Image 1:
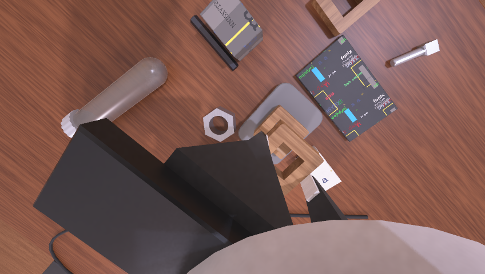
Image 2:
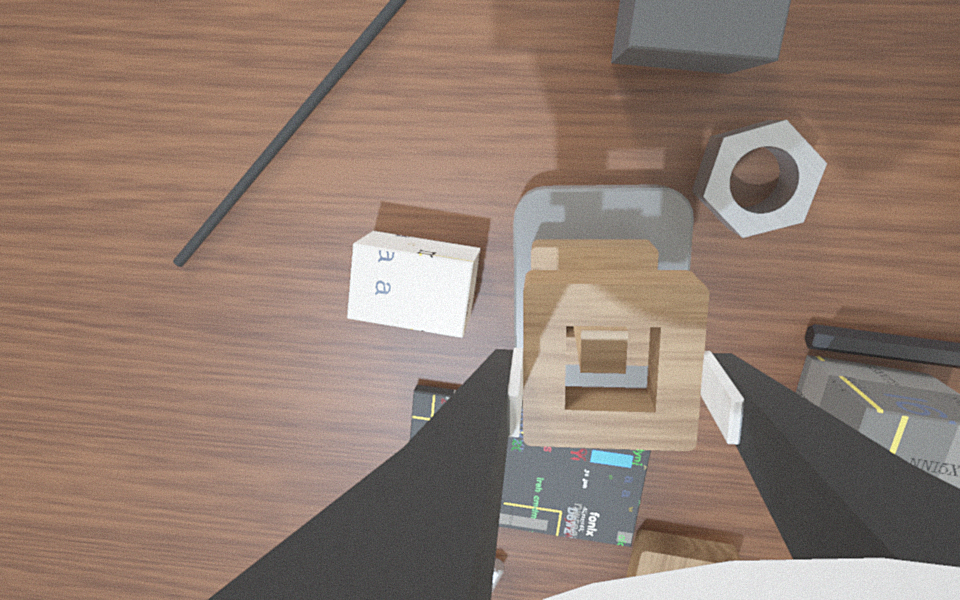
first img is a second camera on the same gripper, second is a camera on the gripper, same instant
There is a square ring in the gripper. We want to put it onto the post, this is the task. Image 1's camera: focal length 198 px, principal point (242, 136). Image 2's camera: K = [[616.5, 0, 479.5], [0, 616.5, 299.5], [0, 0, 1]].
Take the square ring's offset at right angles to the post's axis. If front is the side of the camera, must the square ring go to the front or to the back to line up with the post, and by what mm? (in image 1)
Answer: To the front, 2.6 mm.
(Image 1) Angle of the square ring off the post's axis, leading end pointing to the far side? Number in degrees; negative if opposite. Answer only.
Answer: 0.0
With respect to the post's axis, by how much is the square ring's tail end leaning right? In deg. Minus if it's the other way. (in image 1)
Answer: 0.4
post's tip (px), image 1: (284, 147)
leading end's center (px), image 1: (281, 154)
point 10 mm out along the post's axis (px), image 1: (285, 151)
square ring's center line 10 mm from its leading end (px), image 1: (283, 159)
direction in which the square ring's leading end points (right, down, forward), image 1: [0.10, -0.28, 0.95]
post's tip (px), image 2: (603, 352)
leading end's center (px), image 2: (606, 348)
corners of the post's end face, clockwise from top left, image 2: (581, 330), (628, 330), (626, 373), (580, 373)
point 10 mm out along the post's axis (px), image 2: (607, 366)
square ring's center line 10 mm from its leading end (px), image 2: (610, 363)
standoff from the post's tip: 8.4 mm
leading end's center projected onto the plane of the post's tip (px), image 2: (602, 336)
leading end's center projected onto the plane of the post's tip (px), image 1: (281, 150)
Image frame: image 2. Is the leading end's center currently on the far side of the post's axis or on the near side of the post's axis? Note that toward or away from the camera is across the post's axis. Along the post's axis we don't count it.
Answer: near side
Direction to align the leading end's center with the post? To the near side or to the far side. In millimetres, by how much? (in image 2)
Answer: far side, 4.2 mm
